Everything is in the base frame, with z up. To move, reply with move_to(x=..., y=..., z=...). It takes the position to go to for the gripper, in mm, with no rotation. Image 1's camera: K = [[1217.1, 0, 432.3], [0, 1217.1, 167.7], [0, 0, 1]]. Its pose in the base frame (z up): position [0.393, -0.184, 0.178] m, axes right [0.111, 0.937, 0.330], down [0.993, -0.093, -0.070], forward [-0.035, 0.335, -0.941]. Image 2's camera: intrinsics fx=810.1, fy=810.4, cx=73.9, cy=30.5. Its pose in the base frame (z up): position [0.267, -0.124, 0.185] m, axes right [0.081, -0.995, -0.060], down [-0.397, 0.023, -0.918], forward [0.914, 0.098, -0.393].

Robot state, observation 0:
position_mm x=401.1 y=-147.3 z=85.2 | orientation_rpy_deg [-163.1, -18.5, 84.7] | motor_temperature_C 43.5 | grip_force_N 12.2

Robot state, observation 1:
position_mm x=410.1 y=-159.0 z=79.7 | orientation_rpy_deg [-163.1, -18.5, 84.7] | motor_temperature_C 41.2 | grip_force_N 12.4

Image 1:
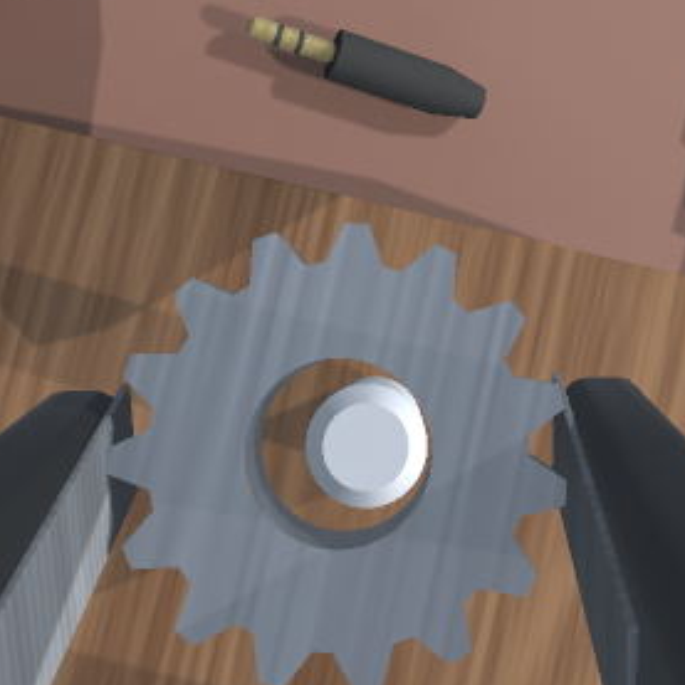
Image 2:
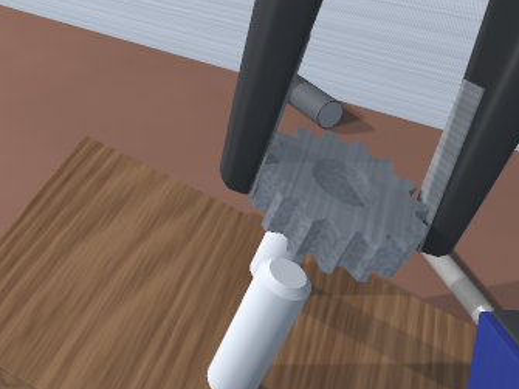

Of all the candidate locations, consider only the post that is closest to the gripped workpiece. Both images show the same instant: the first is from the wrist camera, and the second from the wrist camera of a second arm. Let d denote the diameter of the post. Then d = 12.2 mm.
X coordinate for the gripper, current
410.1

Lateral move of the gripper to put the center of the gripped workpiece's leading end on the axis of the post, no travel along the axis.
move_to(x=412.0, y=-158.2, z=80.2)

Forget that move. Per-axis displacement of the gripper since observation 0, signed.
x=9.0 y=-11.7 z=-5.5

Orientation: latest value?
[-163.1, -18.5, 84.7]

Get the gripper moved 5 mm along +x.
move_to(x=415.1, y=-159.0, z=79.7)
